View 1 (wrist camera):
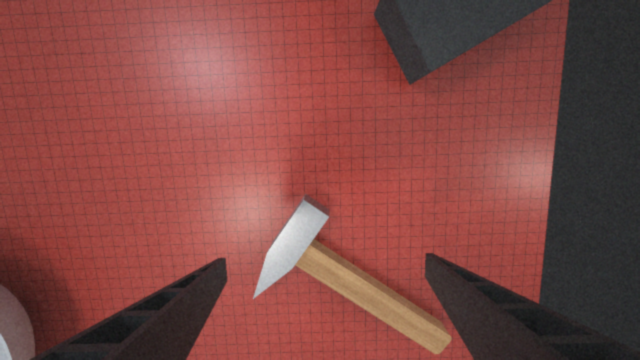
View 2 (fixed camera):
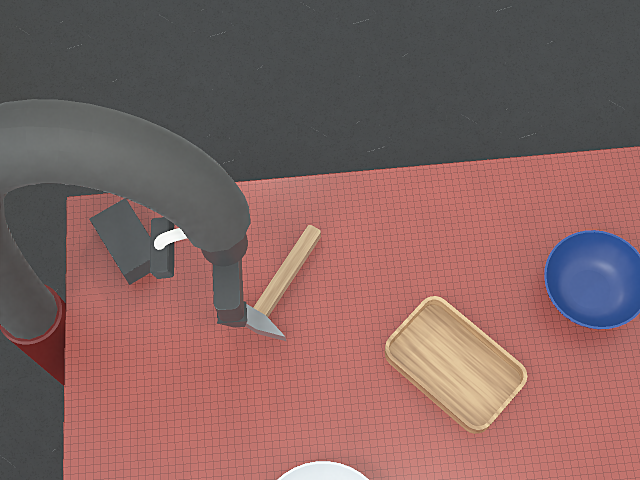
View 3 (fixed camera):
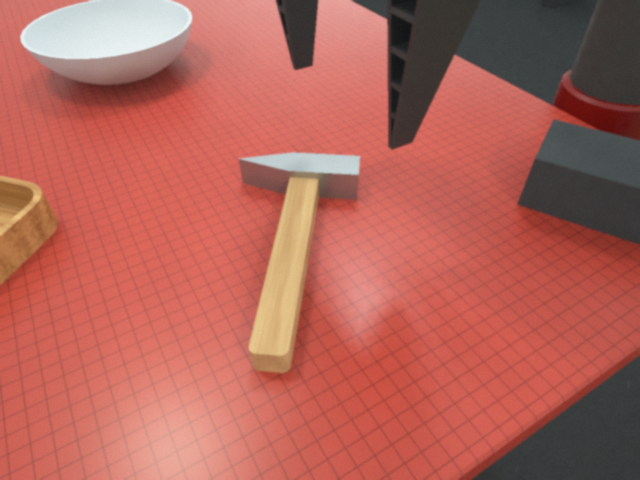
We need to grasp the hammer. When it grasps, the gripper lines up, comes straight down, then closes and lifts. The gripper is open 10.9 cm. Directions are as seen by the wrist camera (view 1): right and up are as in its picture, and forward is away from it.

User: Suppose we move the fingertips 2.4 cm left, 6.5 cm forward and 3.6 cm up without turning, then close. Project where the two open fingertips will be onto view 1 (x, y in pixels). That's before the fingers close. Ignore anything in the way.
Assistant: (225, 196) and (362, 193)

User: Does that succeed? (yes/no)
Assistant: no

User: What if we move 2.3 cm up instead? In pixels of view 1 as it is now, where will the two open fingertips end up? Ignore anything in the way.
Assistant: (226, 228) and (425, 223)

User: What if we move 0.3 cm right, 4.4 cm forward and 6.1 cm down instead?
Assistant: (251, 333) and (404, 331)

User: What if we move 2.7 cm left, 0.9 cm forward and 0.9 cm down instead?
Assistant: (185, 279) and (372, 275)

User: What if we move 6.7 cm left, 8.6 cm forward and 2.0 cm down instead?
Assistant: (184, 258) and (308, 255)

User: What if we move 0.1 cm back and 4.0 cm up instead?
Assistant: (226, 196) and (425, 191)

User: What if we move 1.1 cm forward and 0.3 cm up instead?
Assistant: (233, 258) and (417, 254)

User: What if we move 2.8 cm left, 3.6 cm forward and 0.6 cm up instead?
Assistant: (205, 242) and (363, 238)
